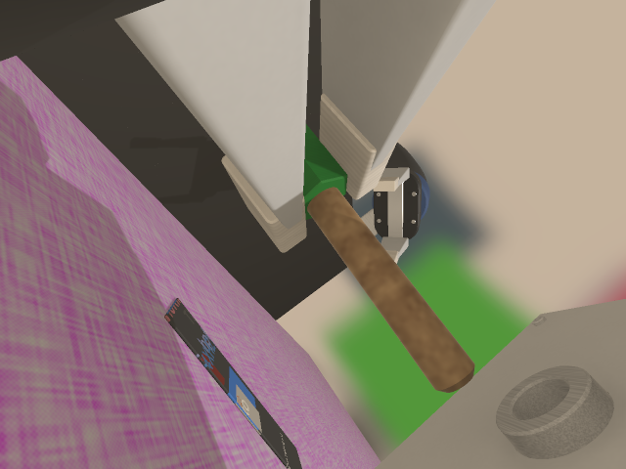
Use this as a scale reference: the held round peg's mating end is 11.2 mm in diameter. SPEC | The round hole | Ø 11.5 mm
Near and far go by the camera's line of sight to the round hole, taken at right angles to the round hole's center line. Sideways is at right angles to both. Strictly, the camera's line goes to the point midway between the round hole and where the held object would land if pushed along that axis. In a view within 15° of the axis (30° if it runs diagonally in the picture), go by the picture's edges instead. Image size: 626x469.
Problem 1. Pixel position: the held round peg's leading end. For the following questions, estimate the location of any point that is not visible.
(459, 382)

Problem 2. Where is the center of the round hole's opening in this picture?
(537, 396)

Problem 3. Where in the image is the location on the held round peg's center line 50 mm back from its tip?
(339, 222)

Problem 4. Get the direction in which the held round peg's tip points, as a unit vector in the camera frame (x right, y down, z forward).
[0.54, 0.77, -0.33]

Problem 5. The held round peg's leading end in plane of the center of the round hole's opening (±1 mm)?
No

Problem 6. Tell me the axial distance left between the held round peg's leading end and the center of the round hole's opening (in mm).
6 mm

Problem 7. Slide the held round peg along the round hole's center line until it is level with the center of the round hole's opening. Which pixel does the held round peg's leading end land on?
(478, 405)

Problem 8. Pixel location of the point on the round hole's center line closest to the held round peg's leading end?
(512, 369)

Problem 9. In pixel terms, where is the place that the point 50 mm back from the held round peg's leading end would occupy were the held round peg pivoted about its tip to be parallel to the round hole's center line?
(329, 227)

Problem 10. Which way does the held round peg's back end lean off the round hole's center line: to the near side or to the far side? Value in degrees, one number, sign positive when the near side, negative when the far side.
-1

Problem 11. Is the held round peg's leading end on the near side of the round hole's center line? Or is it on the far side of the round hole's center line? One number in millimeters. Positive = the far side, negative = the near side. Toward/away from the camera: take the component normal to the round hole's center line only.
12

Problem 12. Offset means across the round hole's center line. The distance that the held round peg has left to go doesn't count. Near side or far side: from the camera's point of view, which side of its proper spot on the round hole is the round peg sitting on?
Far side

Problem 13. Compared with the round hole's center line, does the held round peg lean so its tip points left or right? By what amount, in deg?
Left, 3°
